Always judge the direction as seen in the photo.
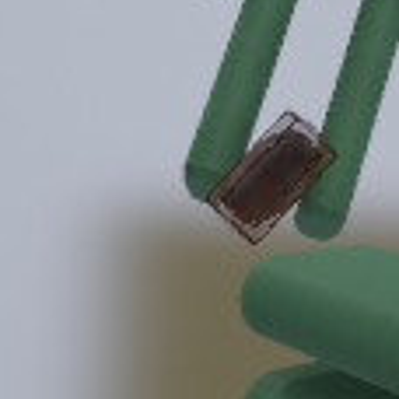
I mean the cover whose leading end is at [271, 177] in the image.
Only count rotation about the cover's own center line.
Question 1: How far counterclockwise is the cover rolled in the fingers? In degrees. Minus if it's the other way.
-26
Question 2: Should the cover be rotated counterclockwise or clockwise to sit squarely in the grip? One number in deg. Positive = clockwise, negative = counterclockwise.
-26
